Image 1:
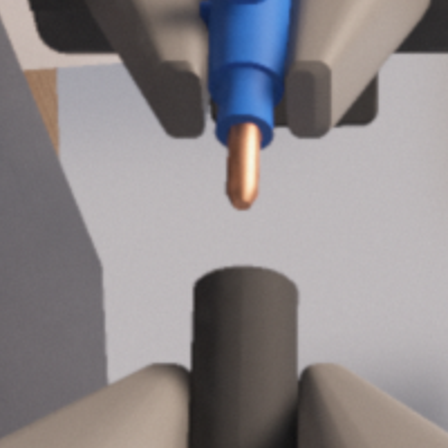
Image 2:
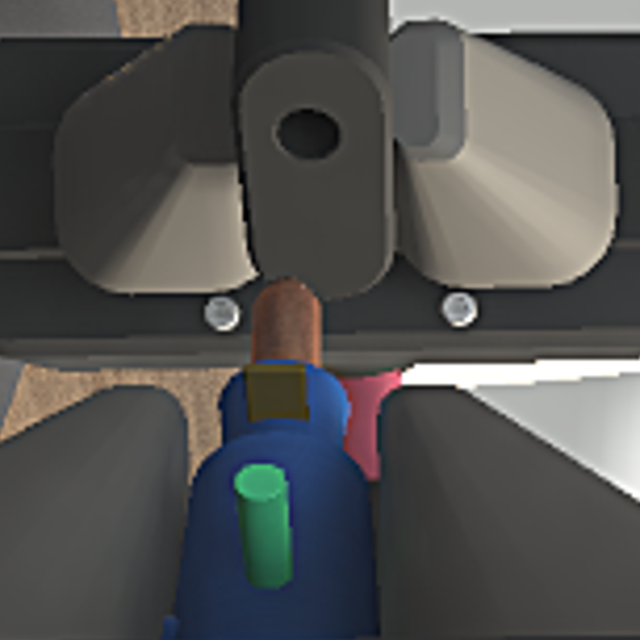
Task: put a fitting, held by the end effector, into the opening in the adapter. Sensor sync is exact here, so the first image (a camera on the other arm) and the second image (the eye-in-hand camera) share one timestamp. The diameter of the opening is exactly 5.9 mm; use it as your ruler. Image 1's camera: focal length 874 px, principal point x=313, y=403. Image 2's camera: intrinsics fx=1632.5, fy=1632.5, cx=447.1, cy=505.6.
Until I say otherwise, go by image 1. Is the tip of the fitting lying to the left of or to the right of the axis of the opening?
Left
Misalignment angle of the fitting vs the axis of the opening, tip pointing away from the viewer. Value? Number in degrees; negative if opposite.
-5.6
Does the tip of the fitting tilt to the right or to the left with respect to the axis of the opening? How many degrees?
Left, 0.8°
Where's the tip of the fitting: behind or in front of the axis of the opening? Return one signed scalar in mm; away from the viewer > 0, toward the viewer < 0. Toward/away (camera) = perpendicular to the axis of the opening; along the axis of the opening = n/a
+1
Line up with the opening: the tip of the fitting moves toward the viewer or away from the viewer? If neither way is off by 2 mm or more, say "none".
none
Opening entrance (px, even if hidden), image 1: x=247, y=323
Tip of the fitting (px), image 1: x=241, y=205
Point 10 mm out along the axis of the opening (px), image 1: x=248, y=266
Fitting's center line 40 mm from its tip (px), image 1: x=248, y=22
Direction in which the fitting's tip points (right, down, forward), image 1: [0.00, 0.93, -0.37]
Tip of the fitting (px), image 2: x=287, y=291
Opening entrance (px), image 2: x=307, y=135
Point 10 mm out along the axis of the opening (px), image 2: x=306, y=207
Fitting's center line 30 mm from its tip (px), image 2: x=279, y=549
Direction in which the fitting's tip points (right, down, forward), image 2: [-0.05, -0.73, 0.69]
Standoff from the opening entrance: 21 mm
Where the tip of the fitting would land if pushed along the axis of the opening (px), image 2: x=292, y=130
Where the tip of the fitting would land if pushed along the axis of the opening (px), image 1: x=239, y=324
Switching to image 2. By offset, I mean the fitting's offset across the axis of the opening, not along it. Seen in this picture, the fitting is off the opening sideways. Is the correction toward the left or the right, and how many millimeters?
Toward the right, 1 mm
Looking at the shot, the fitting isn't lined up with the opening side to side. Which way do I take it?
Right
